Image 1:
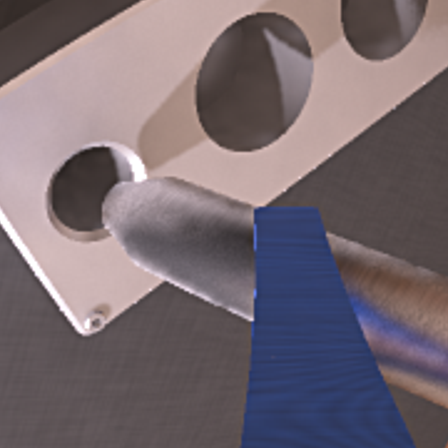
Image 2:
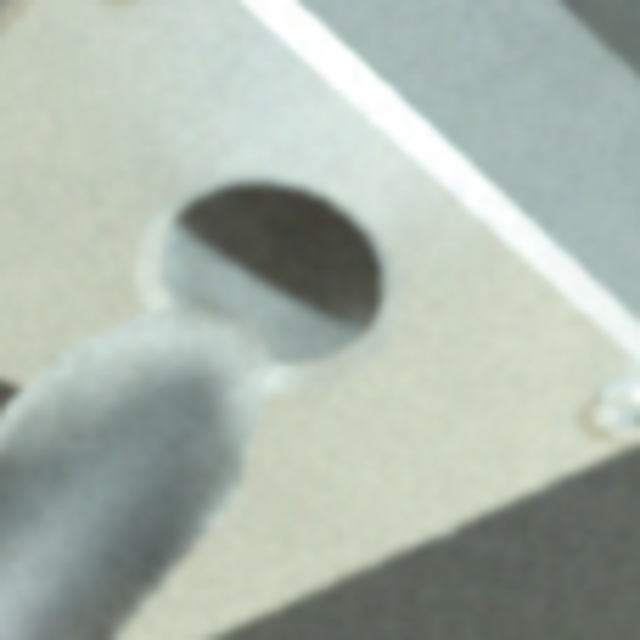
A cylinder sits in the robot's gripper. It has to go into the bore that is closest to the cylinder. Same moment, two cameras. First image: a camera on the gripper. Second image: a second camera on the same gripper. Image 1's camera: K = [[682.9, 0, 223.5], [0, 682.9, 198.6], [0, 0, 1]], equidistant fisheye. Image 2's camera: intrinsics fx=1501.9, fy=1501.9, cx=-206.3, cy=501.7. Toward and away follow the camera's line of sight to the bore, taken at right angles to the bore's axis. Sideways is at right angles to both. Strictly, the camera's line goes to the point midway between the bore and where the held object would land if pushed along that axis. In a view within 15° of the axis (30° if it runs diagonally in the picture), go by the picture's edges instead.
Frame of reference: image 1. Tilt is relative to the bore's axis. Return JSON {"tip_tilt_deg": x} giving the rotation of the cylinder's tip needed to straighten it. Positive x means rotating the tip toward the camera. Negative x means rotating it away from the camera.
{"tip_tilt_deg": -12}
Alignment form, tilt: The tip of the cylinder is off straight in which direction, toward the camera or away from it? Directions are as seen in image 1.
The tip is off straight by 12° toward the camera.
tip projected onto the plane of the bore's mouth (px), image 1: (104, 191)
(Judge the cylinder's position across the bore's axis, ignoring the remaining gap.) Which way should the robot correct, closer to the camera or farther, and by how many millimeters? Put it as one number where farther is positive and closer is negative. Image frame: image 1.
-1 mm
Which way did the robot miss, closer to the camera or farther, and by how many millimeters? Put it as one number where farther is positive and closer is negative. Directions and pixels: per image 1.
+1 mm
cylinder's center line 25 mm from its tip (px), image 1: (201, 240)
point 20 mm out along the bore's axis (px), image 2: (204, 413)
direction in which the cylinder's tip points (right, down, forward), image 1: [-0.80, -0.30, 0.52]
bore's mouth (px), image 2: (262, 288)
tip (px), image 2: (220, 343)
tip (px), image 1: (119, 205)
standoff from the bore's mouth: 9 mm
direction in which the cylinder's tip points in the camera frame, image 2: [0.67, -0.68, 0.31]
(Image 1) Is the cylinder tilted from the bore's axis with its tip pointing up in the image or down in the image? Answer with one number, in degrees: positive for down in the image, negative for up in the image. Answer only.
15
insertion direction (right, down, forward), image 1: [-0.56, -0.40, 0.73]
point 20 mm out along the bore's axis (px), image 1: (133, 227)
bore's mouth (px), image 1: (97, 193)
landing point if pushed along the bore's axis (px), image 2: (245, 291)
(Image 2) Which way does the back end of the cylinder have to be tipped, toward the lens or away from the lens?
Toward the lens
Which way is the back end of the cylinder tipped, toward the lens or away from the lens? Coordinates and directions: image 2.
Away from the lens
